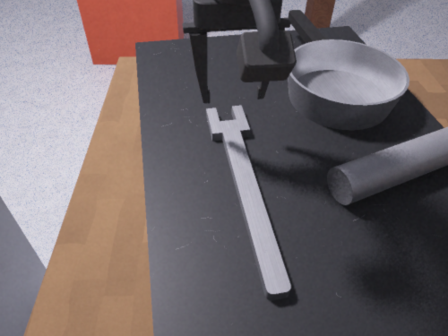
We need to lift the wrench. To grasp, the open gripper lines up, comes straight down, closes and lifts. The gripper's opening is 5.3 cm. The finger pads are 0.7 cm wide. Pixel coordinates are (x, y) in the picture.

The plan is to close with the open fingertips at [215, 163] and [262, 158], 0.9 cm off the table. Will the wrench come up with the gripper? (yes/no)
yes
